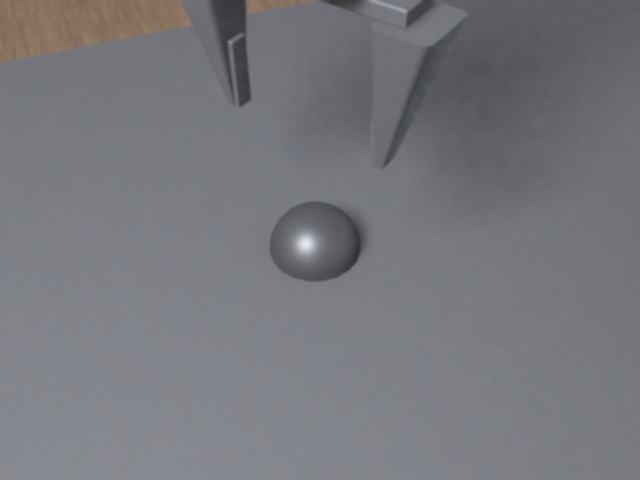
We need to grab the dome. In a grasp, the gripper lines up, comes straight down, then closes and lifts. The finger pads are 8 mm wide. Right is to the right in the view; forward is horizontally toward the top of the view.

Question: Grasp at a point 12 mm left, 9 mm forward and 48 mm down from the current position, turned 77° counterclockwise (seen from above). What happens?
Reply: The fingers miss it, and close on air.
